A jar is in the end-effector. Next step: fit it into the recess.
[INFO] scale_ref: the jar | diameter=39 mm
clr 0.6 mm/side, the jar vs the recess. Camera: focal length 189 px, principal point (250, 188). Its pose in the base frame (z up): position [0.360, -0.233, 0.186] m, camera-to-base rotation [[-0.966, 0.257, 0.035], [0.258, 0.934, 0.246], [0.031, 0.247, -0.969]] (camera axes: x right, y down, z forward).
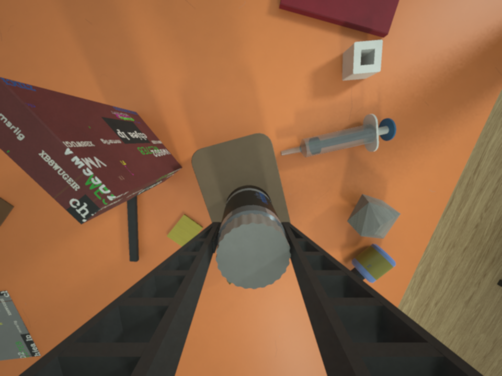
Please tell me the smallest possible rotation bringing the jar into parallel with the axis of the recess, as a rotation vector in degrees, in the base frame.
[0, 1, 0]

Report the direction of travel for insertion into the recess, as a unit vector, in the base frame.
[0.00, 0.00, -1.00]

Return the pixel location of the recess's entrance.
(248, 207)

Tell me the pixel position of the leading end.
(248, 210)

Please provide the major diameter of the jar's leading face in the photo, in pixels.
42 px

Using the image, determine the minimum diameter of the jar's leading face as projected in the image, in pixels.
39 px

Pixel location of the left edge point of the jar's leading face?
(227, 211)

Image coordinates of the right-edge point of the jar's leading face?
(269, 209)

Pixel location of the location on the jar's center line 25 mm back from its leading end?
(250, 223)

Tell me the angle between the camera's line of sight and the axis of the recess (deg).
20 degrees

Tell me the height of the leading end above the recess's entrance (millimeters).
7 mm

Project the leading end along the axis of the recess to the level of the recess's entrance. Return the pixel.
(248, 207)

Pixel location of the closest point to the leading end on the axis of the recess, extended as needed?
(248, 210)
